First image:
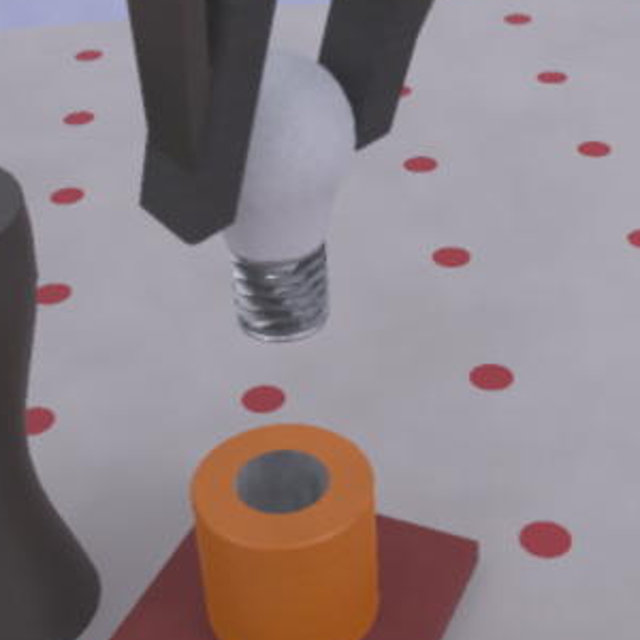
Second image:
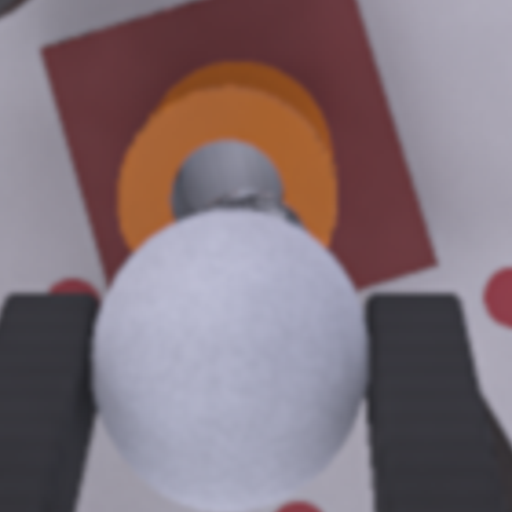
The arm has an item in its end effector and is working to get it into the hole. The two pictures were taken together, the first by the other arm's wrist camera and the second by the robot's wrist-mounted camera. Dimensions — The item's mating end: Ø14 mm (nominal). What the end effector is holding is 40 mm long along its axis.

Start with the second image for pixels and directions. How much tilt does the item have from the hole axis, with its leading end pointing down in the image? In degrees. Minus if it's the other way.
0

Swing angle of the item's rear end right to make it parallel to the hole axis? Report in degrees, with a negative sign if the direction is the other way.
1

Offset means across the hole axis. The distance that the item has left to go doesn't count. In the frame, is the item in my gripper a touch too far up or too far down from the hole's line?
up
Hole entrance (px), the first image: (282, 480)
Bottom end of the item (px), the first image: (283, 316)
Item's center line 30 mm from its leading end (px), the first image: (266, 128)
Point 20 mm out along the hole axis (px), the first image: (272, 378)
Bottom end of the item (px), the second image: (248, 254)
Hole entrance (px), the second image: (227, 198)
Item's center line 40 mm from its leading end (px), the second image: (221, 409)
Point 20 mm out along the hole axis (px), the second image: (217, 240)
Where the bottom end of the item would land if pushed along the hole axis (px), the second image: (257, 192)
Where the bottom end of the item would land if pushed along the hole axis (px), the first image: (295, 465)
